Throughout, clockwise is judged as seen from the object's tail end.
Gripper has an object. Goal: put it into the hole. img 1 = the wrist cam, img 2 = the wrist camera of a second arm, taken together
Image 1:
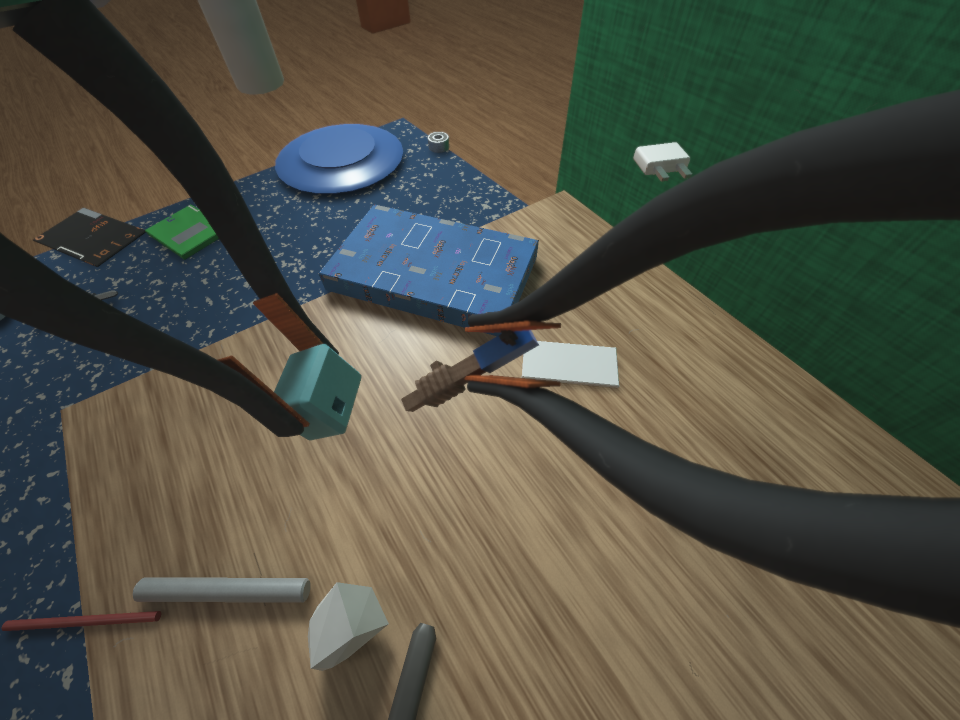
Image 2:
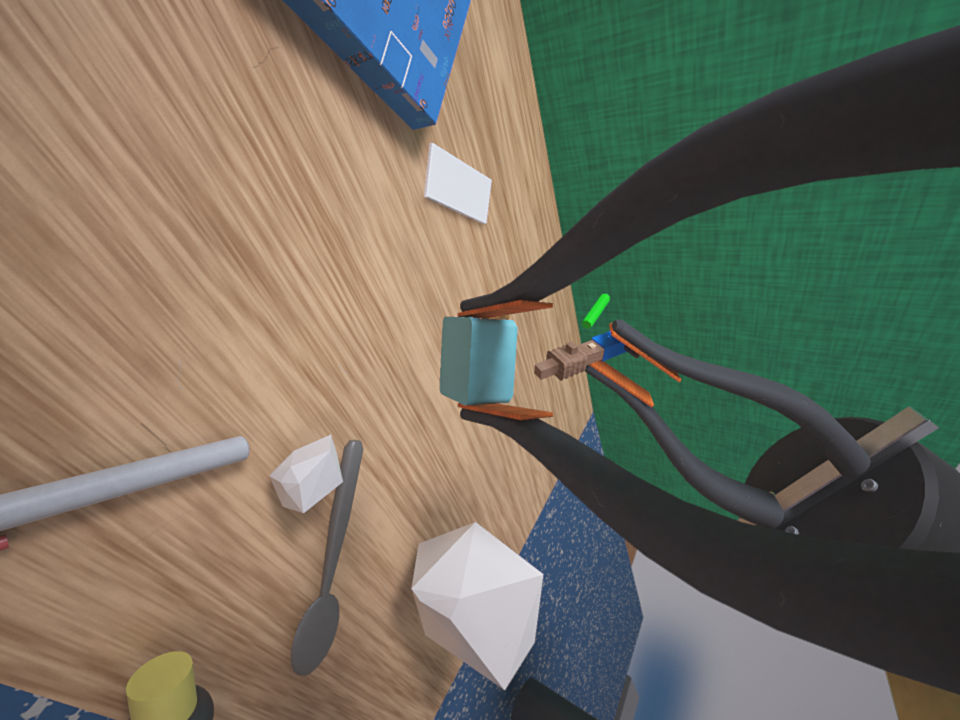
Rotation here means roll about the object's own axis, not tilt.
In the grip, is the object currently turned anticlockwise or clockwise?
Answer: Clockwise
